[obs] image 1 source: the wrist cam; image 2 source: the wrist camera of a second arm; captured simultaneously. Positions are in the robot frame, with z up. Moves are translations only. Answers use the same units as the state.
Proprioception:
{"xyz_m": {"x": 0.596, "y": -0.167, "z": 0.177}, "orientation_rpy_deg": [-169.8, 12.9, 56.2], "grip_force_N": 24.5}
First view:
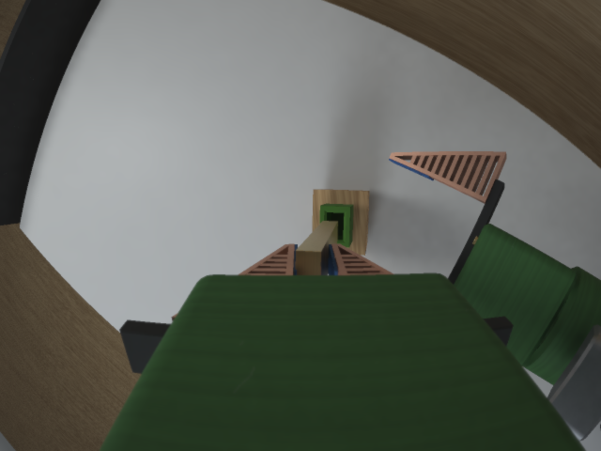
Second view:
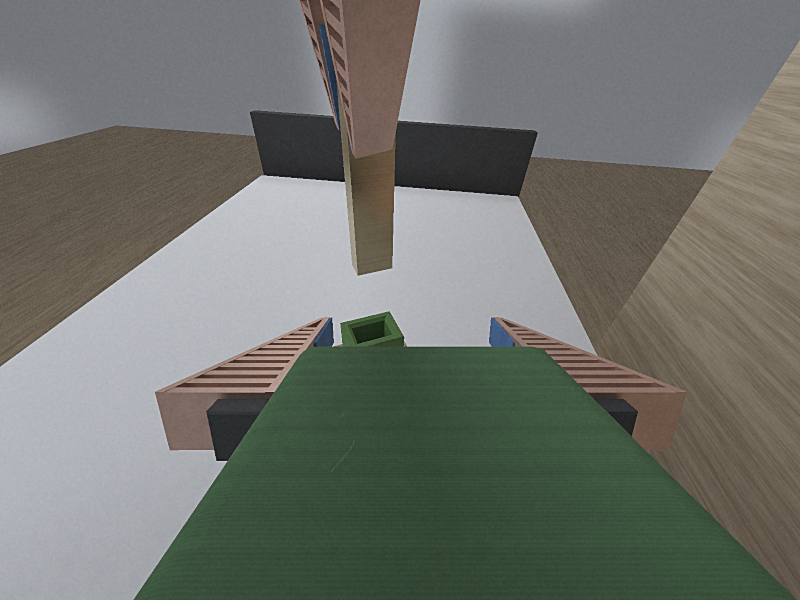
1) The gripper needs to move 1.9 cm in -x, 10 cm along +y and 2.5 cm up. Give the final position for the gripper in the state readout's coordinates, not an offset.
{"x": 0.577, "y": -0.067, "z": 0.202}
